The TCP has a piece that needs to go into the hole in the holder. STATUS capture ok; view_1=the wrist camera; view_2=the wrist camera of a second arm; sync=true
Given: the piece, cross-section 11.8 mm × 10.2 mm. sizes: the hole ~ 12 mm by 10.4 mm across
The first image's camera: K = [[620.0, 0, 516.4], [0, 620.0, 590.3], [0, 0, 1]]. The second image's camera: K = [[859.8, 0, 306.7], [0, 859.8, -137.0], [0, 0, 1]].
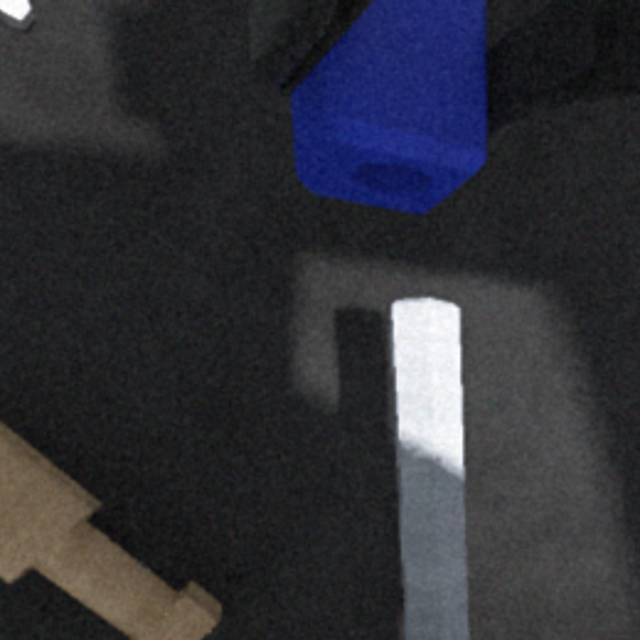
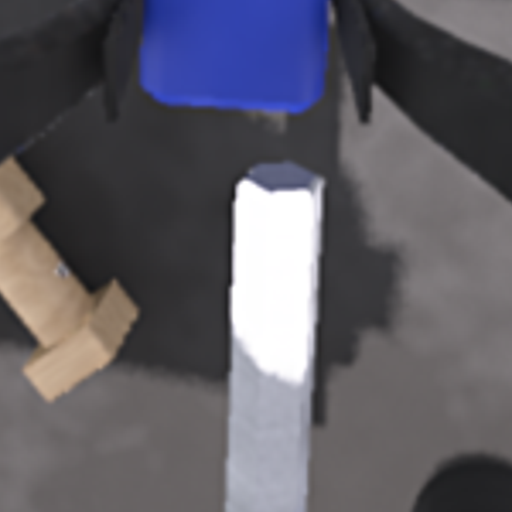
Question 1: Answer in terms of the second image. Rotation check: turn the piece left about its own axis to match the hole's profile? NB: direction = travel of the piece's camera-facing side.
No
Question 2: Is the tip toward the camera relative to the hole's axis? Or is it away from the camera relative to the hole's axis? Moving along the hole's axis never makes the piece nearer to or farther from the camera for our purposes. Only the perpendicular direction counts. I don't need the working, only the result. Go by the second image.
Away
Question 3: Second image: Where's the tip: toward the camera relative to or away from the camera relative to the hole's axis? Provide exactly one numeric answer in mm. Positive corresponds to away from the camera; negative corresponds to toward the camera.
3.9
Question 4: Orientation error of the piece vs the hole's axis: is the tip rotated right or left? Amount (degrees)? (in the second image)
0 degrees
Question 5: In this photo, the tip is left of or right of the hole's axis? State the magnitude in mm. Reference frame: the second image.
6.3 mm right
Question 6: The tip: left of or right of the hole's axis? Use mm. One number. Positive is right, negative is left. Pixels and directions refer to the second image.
6.3
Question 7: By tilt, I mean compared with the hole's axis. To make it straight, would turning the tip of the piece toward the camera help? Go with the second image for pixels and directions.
Yes
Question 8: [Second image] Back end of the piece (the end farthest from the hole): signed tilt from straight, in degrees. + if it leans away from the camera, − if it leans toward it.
-3°
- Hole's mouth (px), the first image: [392, 178]
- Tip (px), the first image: [423, 305]
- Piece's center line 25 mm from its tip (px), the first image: [429, 466]
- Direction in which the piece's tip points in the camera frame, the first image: [-0.01, -0.98, -0.21]
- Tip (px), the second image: [281, 177]
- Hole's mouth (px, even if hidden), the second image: [237, 81]
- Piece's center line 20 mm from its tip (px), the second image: [274, 314]
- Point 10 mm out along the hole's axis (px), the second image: [235, 153]
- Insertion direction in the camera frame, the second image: [0.05, -0.99, -0.15]
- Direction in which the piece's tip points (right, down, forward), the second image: [0.05, -0.99, -0.10]
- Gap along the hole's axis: 15.4 mm
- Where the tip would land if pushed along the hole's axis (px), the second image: [286, 71]
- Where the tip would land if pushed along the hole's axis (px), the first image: [420, 196]
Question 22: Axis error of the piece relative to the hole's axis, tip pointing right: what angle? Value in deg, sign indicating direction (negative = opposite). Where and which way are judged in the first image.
-1
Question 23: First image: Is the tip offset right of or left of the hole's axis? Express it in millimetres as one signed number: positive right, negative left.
4.1
